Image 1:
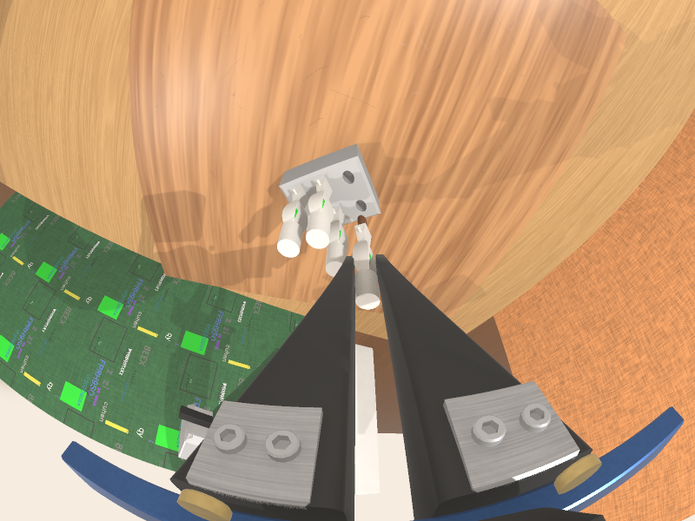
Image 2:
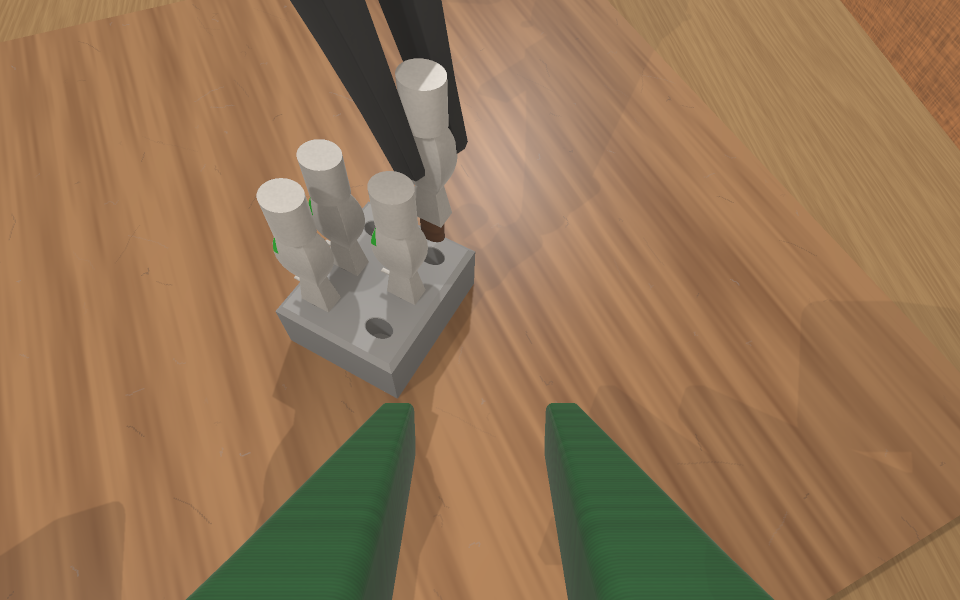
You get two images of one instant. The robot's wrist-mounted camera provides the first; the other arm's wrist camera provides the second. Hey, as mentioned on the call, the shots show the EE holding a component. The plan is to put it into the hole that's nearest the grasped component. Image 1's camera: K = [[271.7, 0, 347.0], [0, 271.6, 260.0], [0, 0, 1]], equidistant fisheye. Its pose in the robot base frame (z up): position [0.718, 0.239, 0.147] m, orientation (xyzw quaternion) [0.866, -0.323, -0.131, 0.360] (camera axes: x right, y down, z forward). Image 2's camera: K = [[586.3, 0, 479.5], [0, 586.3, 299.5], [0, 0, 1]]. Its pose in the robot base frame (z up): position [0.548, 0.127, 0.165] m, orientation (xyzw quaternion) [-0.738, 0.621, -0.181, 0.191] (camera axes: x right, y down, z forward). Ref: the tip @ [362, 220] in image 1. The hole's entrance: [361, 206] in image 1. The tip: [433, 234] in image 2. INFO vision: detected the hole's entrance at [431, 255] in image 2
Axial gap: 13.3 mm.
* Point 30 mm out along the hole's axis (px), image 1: [363, 235]
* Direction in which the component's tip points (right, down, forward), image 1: [0.00, -0.70, 0.71]
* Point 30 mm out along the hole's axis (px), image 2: [427, 198]
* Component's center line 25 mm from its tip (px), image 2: [429, 182]
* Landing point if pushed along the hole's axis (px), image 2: [434, 258]
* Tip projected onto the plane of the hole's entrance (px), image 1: [361, 208]
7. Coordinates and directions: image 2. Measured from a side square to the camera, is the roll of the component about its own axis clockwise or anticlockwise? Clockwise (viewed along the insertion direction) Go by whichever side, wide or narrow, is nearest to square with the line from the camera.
Clockwise
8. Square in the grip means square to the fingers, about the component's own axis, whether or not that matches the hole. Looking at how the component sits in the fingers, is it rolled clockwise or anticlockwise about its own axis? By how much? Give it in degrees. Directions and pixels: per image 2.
17 degrees anticlockwise
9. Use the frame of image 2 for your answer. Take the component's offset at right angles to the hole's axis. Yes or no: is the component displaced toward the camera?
Yes
